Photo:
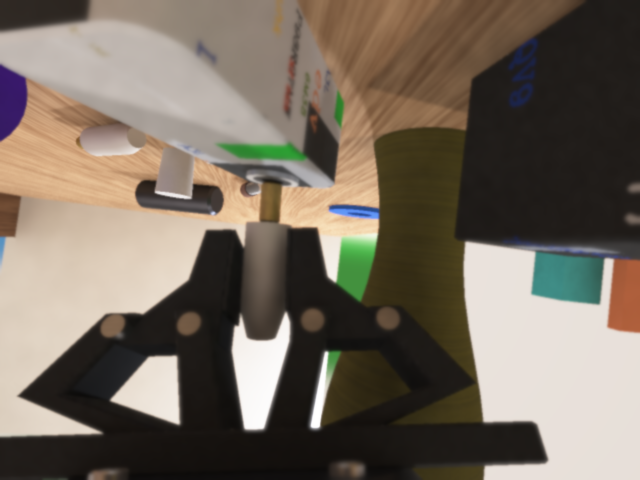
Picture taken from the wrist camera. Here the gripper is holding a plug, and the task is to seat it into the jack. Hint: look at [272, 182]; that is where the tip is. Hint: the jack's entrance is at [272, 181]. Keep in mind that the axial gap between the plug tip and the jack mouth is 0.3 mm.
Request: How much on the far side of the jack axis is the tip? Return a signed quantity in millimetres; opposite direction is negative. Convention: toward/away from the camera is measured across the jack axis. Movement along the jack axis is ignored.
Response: 0.0
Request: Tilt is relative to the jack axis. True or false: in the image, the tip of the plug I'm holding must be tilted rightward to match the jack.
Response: True
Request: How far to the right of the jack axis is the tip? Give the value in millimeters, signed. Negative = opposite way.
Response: -0.1
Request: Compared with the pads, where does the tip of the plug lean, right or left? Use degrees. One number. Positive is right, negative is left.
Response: 5
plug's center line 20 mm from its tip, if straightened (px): [262, 257]
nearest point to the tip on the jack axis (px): [272, 182]
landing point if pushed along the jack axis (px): [272, 181]
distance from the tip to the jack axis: 0.1 mm
